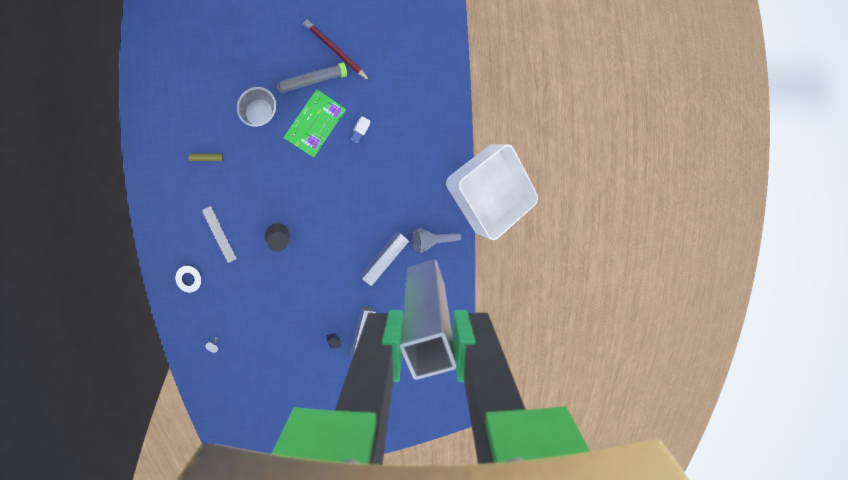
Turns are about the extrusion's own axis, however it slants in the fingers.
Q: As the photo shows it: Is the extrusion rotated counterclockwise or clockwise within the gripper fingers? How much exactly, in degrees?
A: Counterclockwise, 18 degrees
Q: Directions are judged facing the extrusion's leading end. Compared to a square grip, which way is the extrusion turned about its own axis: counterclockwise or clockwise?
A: Clockwise
